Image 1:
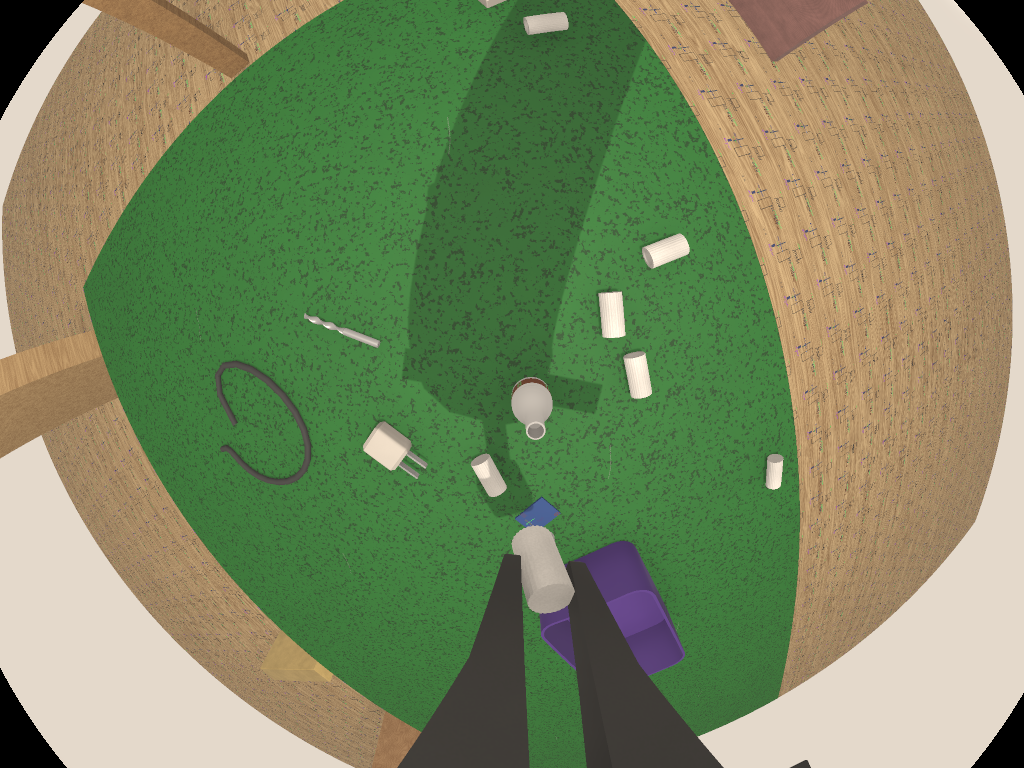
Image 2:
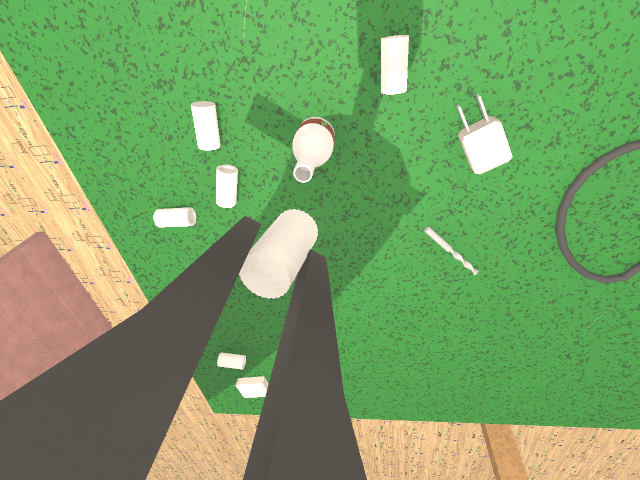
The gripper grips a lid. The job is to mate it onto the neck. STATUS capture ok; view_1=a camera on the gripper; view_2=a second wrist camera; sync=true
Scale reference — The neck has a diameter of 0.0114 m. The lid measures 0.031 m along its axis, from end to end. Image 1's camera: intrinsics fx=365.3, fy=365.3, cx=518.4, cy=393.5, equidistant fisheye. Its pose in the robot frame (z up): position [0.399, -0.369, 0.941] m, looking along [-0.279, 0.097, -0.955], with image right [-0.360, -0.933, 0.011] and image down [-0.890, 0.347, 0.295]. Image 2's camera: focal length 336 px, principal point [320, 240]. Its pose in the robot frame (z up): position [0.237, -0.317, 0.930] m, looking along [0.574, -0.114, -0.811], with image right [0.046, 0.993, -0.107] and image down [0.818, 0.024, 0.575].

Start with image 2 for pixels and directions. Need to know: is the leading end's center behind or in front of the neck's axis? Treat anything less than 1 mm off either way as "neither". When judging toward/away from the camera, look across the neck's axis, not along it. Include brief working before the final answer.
Image 2: leading end at [296, 229], neck at [302, 173]
Image 1: leading end at [532, 541], neck at [535, 430]
Let g be the gap along the axis, d the offset away from image 2's camera, and s the offset to the right in image 2
s ≈ 5.4 mm
In image 2 it looks 20.0 mm out along the axis: 0.43 g + 0.9 d - 0.03 s = 20.0
In image 1 it looks 44.0 mm out along the axis: 0.39 g - 0.91 d - 0.12 s = 44.0
Solving: g = 78.9 mm, d = -15.3 mm
So: in front
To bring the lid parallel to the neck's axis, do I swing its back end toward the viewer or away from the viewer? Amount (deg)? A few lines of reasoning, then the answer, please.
Leading end at [296, 229]
30 mm back along its center line: [265, 274]
If it were straight, that would be at [280, 283]
The difference has a component of 2.9 px toward the viewer
At about 2.4 px/mm, that's 2.9 / 2.4 = 1.2 mm
Its back end leans asin(1.2 / 30) = 2° that way, so its leading end points away from the viewer
So: away, 2 degrees
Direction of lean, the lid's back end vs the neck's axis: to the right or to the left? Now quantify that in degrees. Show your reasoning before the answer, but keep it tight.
Leading end at [296, 229]
30 mm back along its center line: [265, 274]
If it were straight, that would be at [280, 283]
The difference has a component of 17.5 px to the left
At about 3.33 px/mm, that's 17.5 / 3.33 = 5.3 mm
Its back end leans asin(5.3 / 30) = 10° that way, so its leading end points to the right
So: left, 10 degrees
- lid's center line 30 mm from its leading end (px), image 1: [550, 597]
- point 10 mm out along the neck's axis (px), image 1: [536, 438]
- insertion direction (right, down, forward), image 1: [-0.01, -0.30, 0.96]
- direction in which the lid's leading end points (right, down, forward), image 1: [-0.19, -0.33, 0.93]
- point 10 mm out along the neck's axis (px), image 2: [300, 181]
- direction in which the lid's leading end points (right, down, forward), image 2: [0.26, -0.48, 0.84]
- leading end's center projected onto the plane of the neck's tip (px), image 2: [319, 153]
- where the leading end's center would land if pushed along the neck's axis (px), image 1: [526, 455]
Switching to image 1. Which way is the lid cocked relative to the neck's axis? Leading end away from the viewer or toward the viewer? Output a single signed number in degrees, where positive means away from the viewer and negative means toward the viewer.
-3
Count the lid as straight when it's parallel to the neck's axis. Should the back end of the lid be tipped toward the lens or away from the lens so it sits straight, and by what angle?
Toward the lens, 3°
